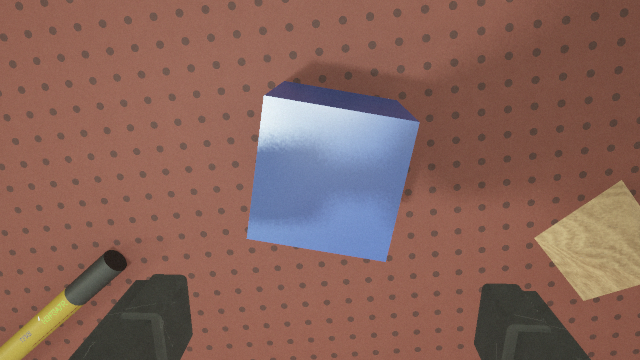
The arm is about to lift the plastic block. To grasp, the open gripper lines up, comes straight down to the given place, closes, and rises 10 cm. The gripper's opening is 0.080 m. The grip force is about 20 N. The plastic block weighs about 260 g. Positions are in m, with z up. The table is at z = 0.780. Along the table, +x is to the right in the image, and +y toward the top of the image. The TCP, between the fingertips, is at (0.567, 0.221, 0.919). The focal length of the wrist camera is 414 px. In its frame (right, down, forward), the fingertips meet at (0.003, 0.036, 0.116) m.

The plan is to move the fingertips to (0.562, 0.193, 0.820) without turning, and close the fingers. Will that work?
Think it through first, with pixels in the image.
Open fingertips: (249, 239) and (401, 243)
Their height above the table: 0.040 m
Way in: clear.
The fingers overlap it by 0.028 m from their tips.
They only catch its edge, so the first finger pushes it aside.
Answer: No
